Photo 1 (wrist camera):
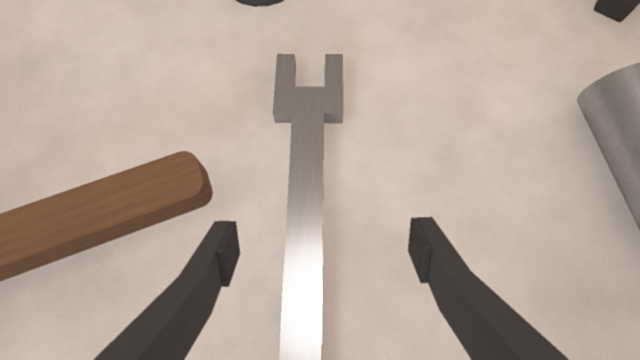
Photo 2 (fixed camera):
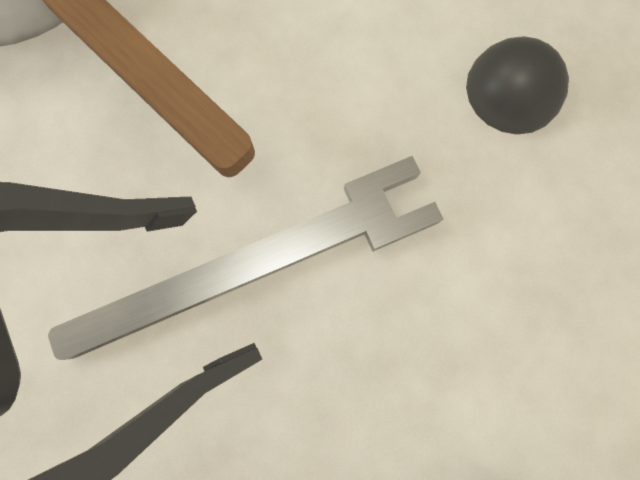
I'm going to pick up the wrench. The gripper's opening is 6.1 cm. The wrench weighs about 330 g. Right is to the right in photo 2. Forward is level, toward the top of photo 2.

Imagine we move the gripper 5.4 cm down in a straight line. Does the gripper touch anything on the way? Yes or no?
Yes
